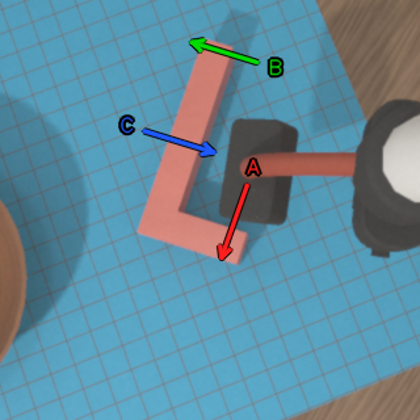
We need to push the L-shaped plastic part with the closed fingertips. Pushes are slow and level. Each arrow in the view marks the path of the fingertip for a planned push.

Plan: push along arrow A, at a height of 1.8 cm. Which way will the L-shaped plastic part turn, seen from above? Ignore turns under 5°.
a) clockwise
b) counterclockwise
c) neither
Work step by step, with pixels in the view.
The push goes from [247, 185] to [221, 257].
In the view, it goes mostly down.
The center of mass is at [193, 166].
The push's line passes right of the center of mass.
Pushing down, right of the center of mass, turns it clockwise.
Answer: a
